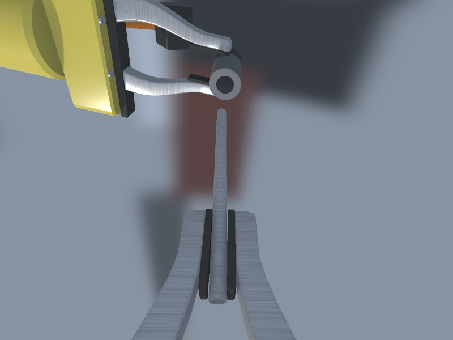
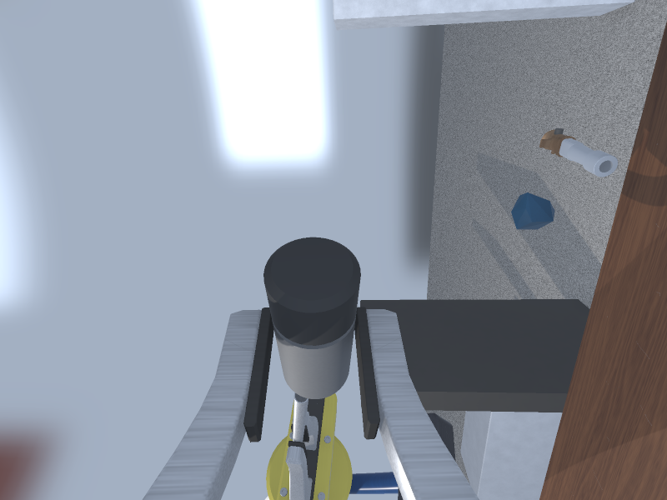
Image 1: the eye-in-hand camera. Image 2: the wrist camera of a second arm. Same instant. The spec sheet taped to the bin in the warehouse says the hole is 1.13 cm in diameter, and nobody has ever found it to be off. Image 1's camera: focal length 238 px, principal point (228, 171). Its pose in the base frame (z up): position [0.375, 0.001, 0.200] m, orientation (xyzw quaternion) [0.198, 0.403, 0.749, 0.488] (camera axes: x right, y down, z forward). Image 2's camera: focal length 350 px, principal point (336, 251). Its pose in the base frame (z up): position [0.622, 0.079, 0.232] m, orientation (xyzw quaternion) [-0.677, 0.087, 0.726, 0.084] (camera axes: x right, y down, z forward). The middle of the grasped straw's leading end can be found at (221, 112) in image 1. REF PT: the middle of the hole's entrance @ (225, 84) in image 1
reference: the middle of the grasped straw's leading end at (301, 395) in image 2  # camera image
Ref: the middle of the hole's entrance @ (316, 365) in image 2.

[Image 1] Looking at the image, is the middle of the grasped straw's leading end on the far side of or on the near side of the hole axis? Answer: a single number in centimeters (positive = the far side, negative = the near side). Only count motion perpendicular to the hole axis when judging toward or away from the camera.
0.58

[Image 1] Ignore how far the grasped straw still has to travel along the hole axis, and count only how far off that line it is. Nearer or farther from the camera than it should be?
farther

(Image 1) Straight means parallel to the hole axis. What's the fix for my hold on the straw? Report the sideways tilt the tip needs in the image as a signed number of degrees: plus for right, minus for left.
3.7°

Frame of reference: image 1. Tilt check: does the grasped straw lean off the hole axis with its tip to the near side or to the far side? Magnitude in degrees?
Near side, 4.4°

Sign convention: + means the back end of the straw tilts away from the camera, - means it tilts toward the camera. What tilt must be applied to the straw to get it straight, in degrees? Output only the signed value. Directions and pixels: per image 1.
-4.4
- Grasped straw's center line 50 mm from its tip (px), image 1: (220, 179)
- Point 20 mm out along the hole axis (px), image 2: (317, 390)
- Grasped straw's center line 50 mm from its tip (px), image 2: (298, 427)
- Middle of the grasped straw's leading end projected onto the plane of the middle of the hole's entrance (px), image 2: (297, 364)
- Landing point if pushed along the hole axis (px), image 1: (224, 93)

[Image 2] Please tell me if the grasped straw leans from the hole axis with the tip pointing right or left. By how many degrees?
Right, 3.9°

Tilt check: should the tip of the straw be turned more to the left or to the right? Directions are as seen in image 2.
left
